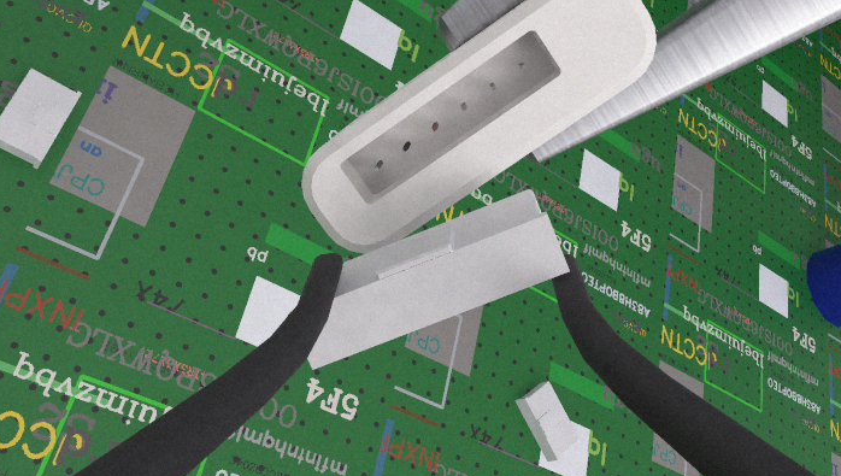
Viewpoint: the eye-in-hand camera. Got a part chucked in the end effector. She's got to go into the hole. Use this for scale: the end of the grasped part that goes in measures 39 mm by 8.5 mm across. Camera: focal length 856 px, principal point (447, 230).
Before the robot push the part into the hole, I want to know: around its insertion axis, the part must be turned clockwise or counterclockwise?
Counterclockwise
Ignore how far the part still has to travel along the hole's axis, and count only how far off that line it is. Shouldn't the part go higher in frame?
Yes
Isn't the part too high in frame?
No
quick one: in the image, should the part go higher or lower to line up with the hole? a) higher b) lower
a
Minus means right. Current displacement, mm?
2.6 mm
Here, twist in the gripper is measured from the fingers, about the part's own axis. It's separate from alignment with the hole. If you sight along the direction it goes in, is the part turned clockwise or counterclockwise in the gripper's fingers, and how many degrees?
Counterclockwise, 22 degrees
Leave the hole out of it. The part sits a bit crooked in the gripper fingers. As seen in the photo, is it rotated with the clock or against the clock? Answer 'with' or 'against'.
against
